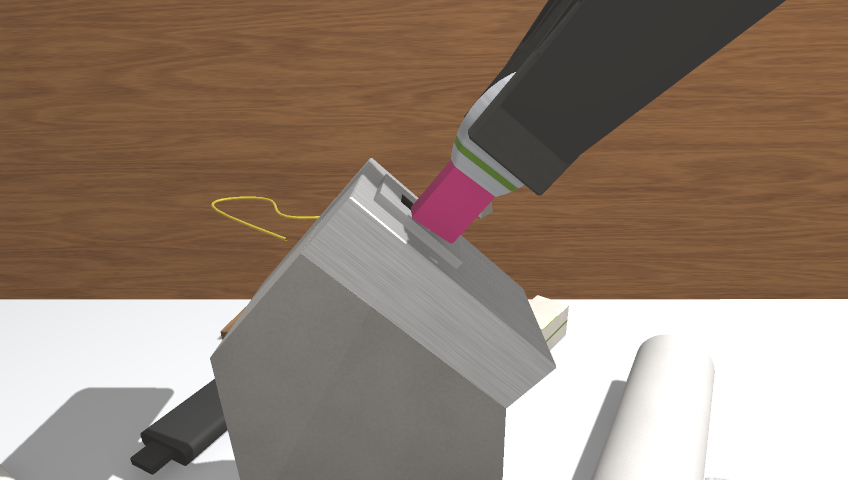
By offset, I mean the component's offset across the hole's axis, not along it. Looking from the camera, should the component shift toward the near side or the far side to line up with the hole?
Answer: Far side
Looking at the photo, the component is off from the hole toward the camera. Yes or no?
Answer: Yes
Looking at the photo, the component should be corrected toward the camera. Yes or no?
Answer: No
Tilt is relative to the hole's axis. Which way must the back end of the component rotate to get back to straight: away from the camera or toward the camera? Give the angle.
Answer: Away from the camera, 4°
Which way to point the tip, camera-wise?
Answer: Toward the camera.
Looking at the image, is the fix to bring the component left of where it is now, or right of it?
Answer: The fix is to bring it left.
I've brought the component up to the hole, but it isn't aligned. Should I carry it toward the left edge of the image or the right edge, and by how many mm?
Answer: The left edge, 3.4 mm
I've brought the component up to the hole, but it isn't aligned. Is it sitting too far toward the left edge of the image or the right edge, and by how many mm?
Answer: The right edge, 3.4 mm
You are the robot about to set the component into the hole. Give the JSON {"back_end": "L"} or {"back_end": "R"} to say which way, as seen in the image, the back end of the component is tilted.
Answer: {"back_end": "L"}
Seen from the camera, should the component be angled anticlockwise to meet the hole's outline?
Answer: No
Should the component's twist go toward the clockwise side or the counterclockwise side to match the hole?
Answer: clockwise
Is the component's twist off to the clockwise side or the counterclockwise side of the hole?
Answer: counterclockwise
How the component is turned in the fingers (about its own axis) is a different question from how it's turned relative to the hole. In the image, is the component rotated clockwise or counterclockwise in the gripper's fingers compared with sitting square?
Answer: counterclockwise
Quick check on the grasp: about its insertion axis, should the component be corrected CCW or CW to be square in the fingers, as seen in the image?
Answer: CW
